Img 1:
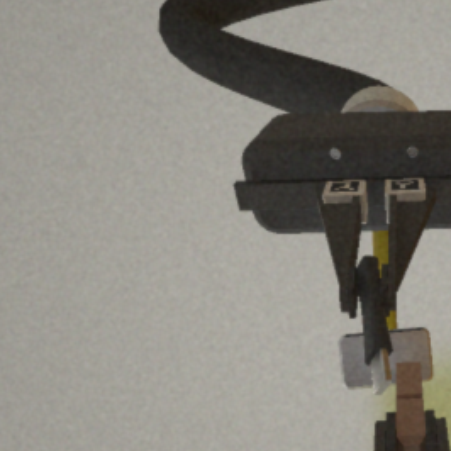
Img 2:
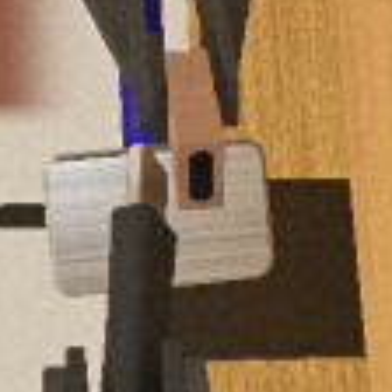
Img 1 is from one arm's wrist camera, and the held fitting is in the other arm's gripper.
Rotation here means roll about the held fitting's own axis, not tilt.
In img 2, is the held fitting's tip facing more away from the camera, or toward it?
Away

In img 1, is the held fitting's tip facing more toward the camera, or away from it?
Toward

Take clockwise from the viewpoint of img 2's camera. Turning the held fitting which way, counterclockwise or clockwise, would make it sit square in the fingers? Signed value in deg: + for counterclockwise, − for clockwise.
-28
